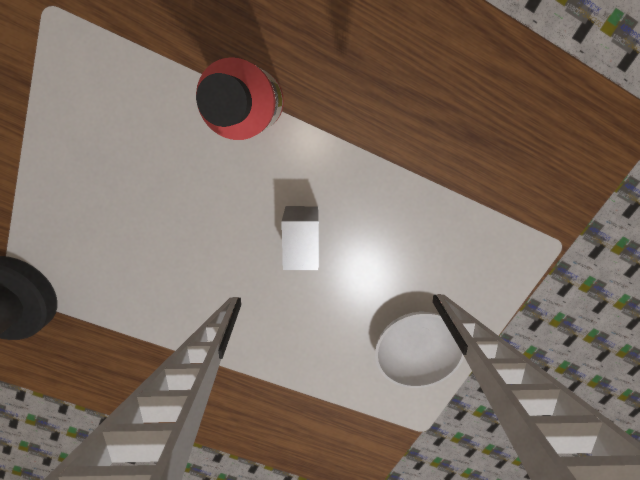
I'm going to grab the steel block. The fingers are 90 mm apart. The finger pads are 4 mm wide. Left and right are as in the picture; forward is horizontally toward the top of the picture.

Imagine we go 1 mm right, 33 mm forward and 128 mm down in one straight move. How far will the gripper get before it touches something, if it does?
All the way
